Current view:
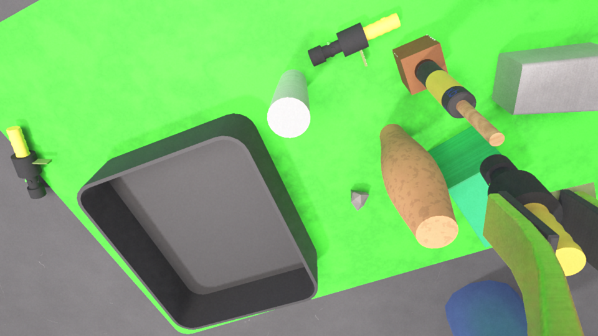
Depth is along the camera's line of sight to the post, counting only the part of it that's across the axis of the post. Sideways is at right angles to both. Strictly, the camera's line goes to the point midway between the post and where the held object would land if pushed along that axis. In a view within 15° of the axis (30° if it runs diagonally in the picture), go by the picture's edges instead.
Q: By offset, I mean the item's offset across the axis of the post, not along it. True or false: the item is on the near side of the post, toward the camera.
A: False
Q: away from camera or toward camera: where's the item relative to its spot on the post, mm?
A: away from camera, 6.8 mm
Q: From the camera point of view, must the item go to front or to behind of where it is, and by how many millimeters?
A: To front, 6.8 mm
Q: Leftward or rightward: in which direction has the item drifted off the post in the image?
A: Leftward
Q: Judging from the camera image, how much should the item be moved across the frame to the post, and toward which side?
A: 6.7 mm toward the right
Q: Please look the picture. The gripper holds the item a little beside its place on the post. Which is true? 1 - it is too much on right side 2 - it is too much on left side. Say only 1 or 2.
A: 2
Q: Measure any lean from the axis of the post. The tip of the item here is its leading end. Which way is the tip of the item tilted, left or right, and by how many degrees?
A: Right, 2 degrees
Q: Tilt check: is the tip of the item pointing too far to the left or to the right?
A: right
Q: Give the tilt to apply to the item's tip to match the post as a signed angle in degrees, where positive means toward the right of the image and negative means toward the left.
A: -2°
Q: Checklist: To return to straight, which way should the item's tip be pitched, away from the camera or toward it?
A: The tip should be pitched 11° toward the camera.
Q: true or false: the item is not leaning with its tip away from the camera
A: false
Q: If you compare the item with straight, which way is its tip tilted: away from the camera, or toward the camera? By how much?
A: Away from the camera, 11 degrees
